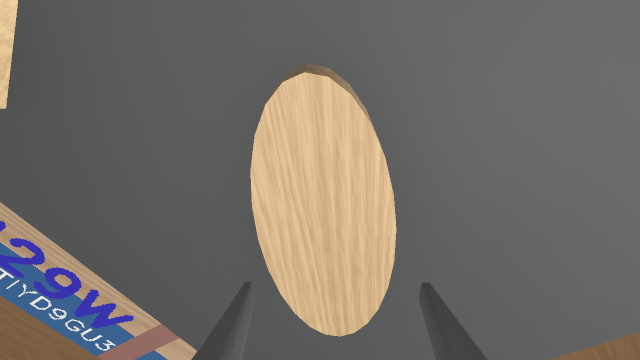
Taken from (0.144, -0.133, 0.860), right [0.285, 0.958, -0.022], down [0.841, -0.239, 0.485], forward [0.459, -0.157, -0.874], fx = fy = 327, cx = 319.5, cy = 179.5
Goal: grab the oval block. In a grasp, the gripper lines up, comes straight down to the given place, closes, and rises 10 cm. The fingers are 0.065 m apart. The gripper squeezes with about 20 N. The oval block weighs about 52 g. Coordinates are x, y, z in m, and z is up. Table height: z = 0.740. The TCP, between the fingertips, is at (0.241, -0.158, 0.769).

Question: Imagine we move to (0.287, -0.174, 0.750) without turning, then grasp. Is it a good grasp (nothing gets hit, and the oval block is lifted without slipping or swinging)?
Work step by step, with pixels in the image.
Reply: Open fingertips: (264, 328) and (390, 330)
Their height above the table: 0.010 m
Way in: clear.
The fingers overlap it by 0.005 m from their tips.
They meet a corner or a slope.
That's too steep for friction to hold.
Answer: No

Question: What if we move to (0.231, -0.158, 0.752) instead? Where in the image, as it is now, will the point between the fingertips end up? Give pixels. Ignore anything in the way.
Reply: (328, 241)

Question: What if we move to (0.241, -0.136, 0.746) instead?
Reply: (382, 241)
